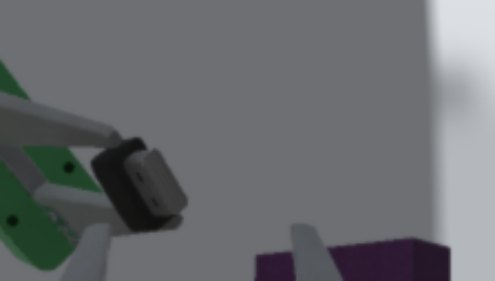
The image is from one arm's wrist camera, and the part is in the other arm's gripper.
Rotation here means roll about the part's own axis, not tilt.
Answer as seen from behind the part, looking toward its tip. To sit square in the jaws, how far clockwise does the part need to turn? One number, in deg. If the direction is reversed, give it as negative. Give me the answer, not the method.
9
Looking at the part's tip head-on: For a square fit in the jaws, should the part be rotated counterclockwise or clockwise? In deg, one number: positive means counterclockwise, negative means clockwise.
9
